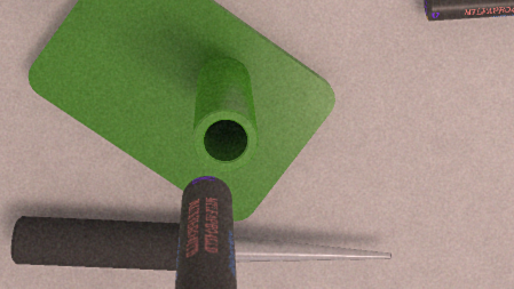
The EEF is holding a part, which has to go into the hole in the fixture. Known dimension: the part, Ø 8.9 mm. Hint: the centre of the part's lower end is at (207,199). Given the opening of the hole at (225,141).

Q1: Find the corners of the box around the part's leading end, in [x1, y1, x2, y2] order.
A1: [181, 175, 232, 222]

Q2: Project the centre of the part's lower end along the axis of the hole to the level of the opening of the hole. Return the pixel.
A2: (208,136)

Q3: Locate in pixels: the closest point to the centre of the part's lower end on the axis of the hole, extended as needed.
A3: (227,204)

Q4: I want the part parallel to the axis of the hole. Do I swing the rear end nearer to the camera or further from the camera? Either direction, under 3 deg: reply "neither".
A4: neither

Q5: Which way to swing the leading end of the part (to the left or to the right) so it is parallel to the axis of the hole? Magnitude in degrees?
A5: 0 deg

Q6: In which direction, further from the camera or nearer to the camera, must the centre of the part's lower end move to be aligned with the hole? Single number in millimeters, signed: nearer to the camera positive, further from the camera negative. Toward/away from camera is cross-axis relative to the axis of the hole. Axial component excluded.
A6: -1.1

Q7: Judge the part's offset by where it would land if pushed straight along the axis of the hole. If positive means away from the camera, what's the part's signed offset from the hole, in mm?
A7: -1.1 mm
